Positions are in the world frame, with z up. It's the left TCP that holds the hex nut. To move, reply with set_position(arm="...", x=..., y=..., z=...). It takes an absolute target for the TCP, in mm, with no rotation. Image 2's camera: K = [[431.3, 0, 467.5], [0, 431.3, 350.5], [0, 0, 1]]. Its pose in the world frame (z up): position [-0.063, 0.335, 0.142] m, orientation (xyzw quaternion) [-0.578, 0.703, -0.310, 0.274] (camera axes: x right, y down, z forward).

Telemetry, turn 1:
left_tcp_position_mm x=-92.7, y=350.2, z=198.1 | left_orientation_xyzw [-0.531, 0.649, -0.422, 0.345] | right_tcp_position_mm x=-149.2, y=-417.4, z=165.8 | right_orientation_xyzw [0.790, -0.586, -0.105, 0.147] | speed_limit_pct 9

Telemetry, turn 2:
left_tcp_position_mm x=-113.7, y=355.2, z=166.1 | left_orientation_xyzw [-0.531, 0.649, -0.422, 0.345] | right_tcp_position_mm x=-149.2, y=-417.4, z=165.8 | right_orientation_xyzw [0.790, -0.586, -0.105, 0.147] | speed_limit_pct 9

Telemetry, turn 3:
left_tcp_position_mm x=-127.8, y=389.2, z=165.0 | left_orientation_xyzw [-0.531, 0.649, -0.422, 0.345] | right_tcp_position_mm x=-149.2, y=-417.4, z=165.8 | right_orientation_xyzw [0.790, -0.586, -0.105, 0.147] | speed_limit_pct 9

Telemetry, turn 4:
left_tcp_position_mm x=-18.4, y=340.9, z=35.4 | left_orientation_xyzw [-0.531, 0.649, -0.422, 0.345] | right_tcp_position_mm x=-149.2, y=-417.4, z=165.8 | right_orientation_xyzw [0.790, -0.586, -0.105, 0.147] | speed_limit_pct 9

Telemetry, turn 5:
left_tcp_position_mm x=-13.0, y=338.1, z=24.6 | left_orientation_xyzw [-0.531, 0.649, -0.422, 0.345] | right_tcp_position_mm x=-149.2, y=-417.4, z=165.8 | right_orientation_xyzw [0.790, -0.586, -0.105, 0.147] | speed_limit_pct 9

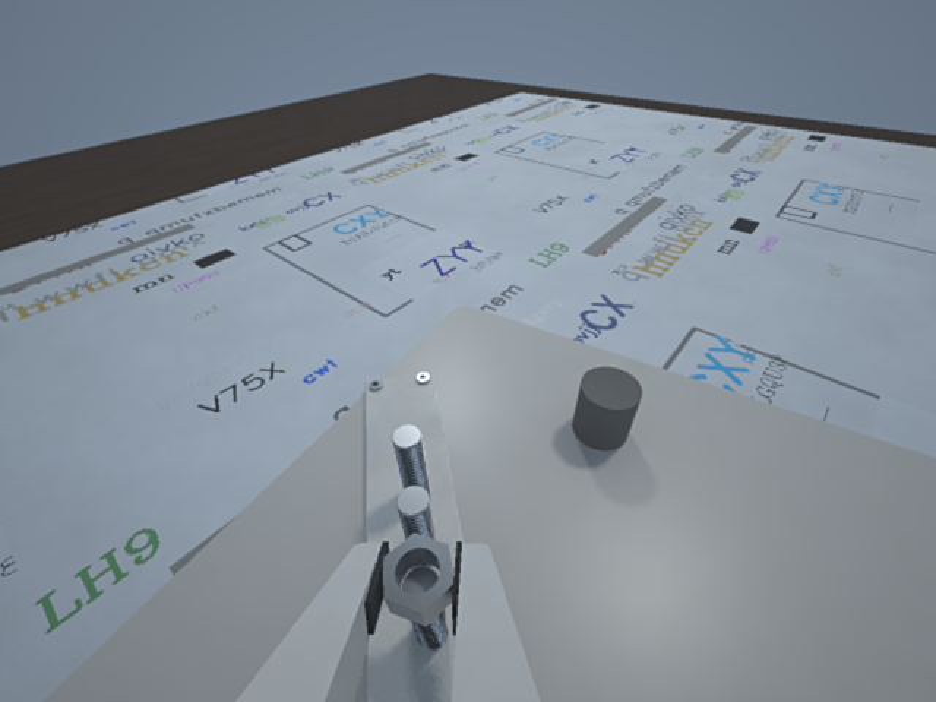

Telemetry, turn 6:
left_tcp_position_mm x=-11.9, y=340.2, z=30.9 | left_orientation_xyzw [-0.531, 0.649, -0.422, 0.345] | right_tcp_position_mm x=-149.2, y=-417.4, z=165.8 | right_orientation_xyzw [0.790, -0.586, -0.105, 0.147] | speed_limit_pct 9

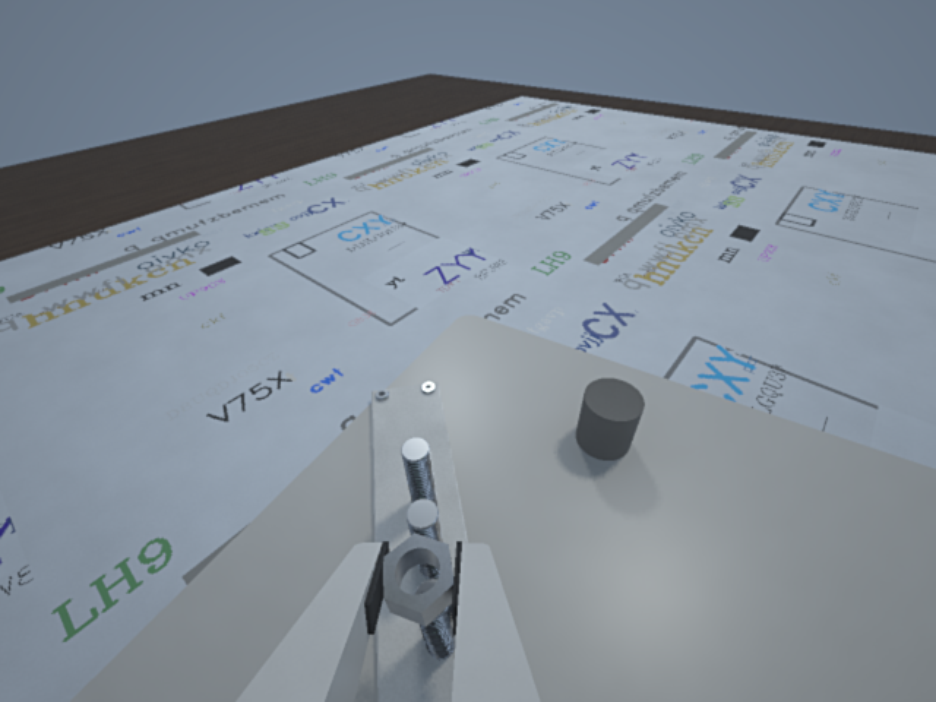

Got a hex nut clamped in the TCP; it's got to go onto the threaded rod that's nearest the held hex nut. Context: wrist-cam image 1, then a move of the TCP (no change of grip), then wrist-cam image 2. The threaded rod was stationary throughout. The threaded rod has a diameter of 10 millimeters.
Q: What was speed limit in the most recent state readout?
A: 9%

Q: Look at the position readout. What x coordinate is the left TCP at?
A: -11.9 mm

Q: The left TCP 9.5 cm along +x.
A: set_position(arm="left", x=83.1, y=340.2, z=30.9)

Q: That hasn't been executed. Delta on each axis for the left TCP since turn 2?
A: x=101.8, y=-15.0, z=-135.2
